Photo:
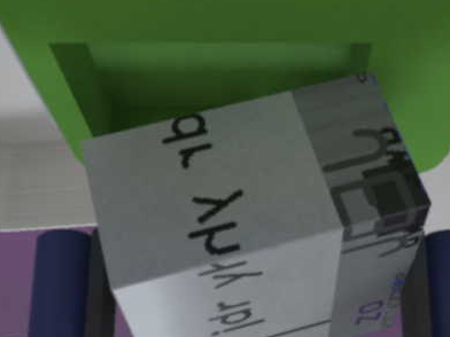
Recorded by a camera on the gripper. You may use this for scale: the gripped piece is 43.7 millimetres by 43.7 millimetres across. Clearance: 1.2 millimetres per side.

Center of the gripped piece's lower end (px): (235, 184)
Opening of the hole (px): (218, 115)
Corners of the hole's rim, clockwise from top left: (47, 42), (373, 42), (340, 167), (107, 167)
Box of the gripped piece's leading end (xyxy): [79, 69, 370, 272]
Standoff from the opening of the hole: 11.0 mm
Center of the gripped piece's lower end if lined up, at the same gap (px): (217, 175)
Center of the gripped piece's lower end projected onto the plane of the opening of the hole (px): (236, 125)

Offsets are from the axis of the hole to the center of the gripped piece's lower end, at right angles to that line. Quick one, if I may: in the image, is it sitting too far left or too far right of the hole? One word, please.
right

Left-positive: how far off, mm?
-3.1 mm

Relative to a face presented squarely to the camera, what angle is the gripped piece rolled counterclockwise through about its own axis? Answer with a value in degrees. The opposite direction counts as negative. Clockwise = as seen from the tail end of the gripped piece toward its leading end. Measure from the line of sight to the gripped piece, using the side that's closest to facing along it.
-6

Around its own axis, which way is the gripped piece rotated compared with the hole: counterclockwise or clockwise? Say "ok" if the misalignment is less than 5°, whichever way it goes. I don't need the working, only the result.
ok

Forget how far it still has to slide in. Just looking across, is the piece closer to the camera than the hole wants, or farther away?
farther away

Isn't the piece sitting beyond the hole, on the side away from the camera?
Yes

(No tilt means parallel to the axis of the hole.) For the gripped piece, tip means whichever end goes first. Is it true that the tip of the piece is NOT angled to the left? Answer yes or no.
no

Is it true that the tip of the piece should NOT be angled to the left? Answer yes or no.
yes

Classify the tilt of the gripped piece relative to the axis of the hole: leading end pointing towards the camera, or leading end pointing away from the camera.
Away

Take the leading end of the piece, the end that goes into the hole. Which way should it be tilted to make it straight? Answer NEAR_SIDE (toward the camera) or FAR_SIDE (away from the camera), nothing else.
NEAR_SIDE
